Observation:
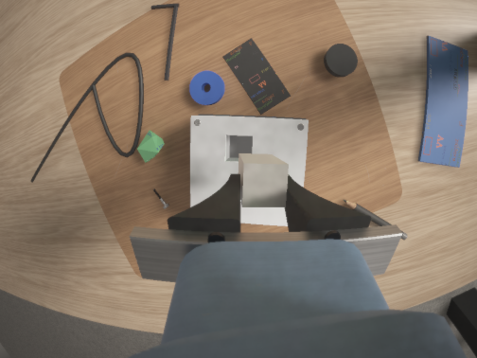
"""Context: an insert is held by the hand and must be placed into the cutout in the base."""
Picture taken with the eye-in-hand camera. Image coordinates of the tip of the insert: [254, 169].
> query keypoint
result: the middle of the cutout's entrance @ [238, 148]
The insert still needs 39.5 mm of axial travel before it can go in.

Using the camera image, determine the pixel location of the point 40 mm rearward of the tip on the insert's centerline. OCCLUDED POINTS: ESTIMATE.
[264, 184]
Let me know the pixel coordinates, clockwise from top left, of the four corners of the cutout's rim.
[226, 135], [252, 136], [251, 162], [225, 161]
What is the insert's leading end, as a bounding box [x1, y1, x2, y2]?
[237, 153, 271, 186]
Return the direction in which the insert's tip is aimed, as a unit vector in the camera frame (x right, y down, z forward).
[-0.04, -0.10, 0.99]
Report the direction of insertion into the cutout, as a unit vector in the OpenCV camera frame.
[0.14, -0.15, 0.98]
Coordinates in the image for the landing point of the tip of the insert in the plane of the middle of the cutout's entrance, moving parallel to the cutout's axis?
[258, 159]
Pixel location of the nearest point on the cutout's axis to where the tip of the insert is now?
[229, 157]
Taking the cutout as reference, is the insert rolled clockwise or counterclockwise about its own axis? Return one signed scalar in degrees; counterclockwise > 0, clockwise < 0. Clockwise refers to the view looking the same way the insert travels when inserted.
+0.3
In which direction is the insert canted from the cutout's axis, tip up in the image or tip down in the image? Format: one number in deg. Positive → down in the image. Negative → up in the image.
+2.6
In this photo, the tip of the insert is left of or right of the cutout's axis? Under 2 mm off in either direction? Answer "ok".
Right
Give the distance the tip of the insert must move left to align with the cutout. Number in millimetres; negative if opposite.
+14.9
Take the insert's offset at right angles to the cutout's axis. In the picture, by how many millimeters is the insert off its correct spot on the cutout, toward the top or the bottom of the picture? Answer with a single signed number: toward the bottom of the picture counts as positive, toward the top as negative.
+7.4 mm
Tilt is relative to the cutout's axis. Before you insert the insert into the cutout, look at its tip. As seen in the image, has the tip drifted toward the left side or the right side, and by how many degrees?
The left side, 10.5 degrees
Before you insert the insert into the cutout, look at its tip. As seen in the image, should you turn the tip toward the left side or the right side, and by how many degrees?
The right side, 10.5 degrees
